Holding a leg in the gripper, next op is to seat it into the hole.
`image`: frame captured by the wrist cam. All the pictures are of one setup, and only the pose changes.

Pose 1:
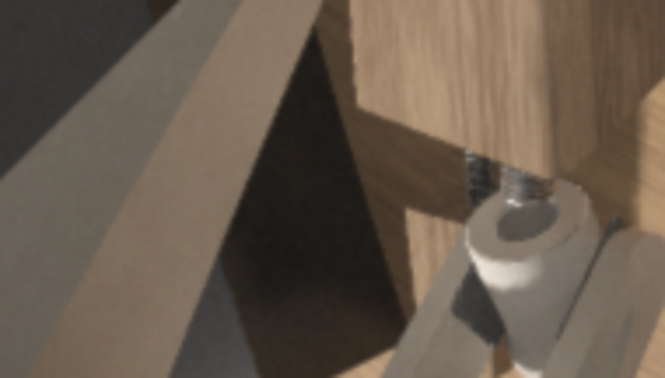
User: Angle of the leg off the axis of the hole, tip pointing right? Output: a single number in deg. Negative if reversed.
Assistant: -15
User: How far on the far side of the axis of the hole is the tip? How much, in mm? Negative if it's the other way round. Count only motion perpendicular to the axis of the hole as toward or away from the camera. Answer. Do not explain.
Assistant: 0.7
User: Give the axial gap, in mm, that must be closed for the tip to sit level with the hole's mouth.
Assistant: 3.8 mm

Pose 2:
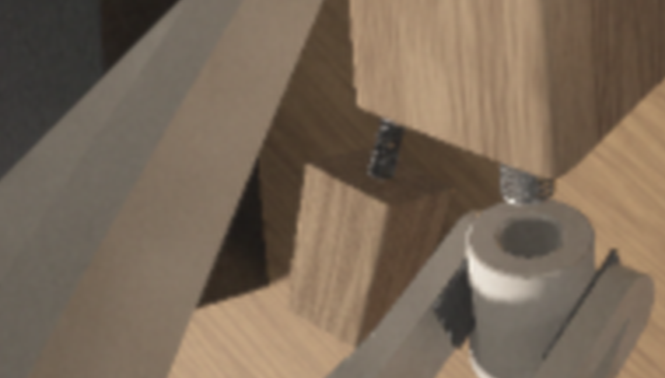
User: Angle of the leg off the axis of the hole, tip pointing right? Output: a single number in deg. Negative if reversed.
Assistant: 0
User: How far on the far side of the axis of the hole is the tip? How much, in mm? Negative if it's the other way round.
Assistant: -0.2
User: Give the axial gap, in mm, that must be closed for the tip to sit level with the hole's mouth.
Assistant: 8.6 mm

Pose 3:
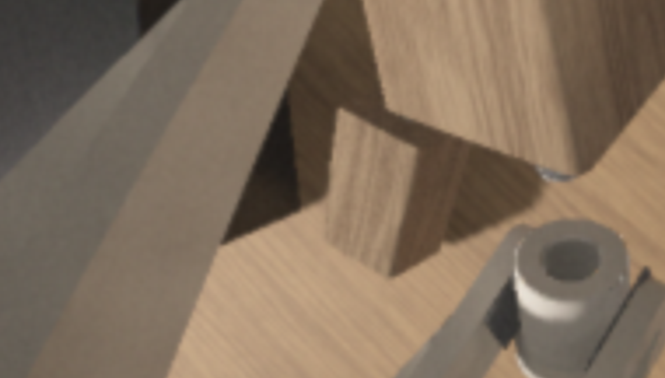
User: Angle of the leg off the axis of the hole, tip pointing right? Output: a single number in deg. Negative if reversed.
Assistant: 6
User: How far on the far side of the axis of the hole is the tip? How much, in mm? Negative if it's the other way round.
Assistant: -4.2
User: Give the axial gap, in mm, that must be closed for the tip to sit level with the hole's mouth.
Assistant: 25.8 mm

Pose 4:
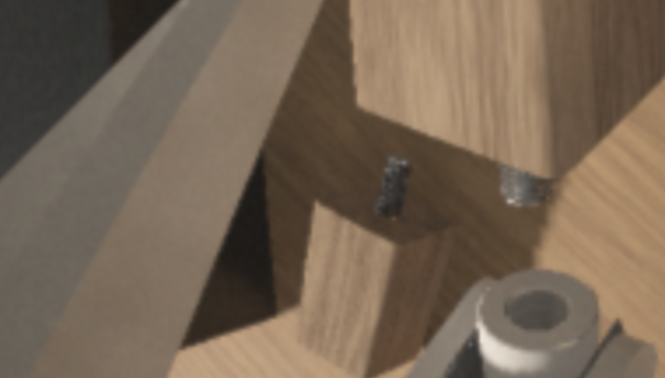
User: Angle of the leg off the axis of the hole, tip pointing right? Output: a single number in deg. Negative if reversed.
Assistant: 0
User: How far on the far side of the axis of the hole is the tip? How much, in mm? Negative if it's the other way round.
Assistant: 0.0
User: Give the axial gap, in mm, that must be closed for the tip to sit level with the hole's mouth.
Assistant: 23.5 mm

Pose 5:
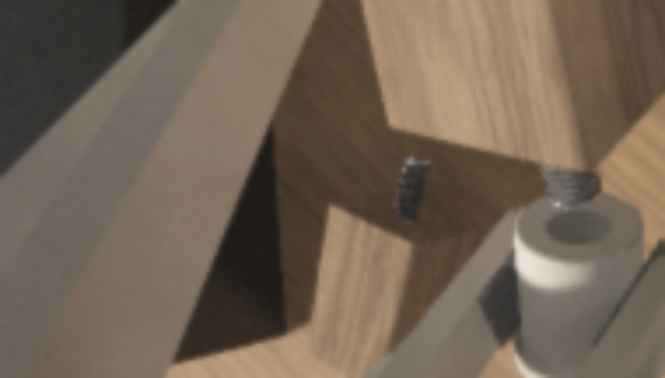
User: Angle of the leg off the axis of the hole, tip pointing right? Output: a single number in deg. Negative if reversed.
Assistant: 8
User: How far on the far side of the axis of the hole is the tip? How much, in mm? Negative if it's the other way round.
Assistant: -1.8
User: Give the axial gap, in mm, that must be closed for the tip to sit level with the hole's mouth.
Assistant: 6.8 mm

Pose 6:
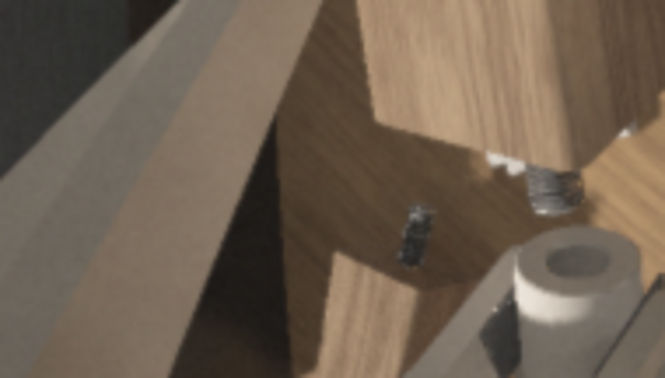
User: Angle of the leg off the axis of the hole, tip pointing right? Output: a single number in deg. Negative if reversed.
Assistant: 5
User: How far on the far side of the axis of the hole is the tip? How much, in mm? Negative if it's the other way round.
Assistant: -3.0
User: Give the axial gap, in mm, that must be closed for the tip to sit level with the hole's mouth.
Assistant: 12.3 mm
